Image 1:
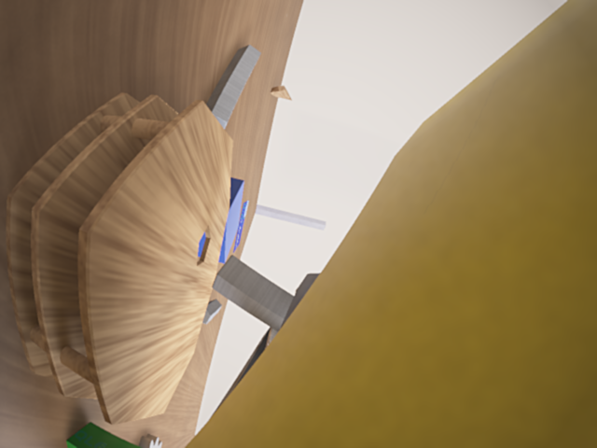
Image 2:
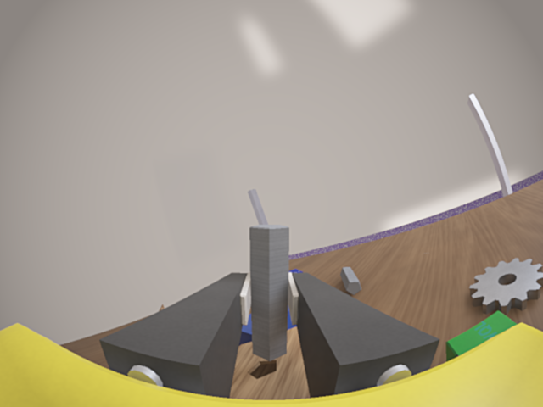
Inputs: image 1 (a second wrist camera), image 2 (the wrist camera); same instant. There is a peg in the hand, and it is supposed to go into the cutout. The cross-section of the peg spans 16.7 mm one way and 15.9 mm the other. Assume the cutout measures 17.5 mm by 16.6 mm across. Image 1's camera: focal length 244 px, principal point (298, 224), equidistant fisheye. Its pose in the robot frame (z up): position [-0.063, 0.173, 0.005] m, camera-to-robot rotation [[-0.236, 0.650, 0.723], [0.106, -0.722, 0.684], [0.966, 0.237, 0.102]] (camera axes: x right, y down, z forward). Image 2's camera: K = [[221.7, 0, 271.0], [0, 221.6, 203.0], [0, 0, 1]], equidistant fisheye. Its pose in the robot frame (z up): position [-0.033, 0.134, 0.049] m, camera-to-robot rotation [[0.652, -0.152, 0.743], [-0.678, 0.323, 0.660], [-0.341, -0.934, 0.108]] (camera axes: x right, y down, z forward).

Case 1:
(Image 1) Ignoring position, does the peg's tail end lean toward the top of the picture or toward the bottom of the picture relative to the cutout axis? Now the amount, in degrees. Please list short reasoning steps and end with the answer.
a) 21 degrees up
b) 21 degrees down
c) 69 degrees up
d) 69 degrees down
Tip at (223, 269)
20 mm back along its center line: (263, 297)
If it were straight, that would be at (270, 281)
The difference has a component of 17.2 px toward the bottom of the picture
At about 2.43 px/mm, that's 17.2 / 2.43 = 7.1 mm
Its tail end leans asin(7.1 / 20) = 21° that way, so its tip points toward the top of the picture
Final answer: b
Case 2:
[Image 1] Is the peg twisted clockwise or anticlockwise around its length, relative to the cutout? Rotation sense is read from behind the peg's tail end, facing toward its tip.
anticlockwise
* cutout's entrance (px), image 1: (203, 246)
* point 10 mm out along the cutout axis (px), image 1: (226, 252)
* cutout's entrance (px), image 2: (263, 368)
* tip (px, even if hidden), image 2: (269, 351)
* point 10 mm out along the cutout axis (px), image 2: (256, 354)
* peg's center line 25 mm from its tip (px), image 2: (269, 310)
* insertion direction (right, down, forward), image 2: [0.34, 0.93, -0.11]
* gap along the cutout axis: 9.9 mm
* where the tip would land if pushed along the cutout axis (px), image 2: (276, 365)
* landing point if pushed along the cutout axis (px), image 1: (200, 263)
